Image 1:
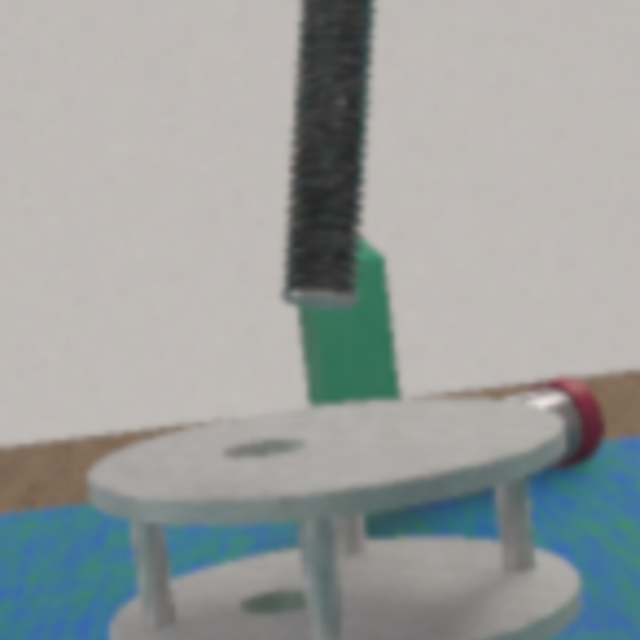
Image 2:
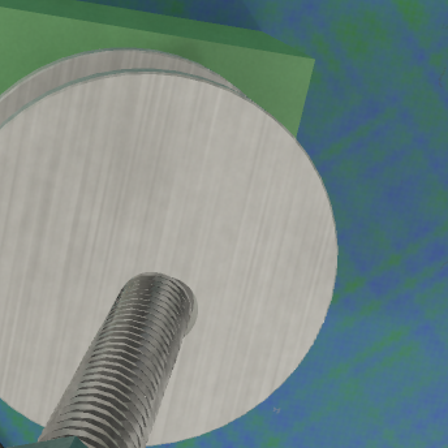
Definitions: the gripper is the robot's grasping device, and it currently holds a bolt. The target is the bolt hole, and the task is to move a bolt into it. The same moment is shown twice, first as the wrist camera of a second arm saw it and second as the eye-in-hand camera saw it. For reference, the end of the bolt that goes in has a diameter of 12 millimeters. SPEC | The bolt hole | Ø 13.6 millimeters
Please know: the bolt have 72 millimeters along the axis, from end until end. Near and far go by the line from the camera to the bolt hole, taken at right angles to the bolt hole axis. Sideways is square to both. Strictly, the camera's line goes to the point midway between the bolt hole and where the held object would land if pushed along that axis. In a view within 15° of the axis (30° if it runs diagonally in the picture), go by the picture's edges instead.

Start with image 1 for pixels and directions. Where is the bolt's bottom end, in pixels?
(319, 302)

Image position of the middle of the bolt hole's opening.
(262, 448)

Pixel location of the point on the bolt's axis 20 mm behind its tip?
(327, 172)

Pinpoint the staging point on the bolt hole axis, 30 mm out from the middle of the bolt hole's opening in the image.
(238, 253)

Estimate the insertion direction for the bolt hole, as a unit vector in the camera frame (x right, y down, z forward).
[0.12, 0.99, 0.11]

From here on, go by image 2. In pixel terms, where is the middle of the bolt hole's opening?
(160, 311)

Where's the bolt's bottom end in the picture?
(154, 305)

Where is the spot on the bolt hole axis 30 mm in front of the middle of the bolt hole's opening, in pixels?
(193, 388)

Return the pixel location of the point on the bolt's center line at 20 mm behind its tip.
(131, 357)

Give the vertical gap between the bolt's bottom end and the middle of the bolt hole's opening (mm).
21.3

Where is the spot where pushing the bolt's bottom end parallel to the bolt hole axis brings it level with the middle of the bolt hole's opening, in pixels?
(135, 258)

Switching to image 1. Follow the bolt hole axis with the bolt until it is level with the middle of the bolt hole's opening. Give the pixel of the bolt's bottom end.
(336, 441)

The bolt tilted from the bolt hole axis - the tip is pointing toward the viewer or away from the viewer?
toward

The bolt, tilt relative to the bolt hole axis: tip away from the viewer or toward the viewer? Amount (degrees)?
16° toward

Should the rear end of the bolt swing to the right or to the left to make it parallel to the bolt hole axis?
left

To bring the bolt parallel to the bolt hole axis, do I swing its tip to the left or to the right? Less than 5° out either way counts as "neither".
right

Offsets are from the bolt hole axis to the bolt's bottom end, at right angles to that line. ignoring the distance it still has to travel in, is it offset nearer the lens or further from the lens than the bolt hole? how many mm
nearer the lens, 1.6 mm

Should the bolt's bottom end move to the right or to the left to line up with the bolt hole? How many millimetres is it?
11.1 mm left
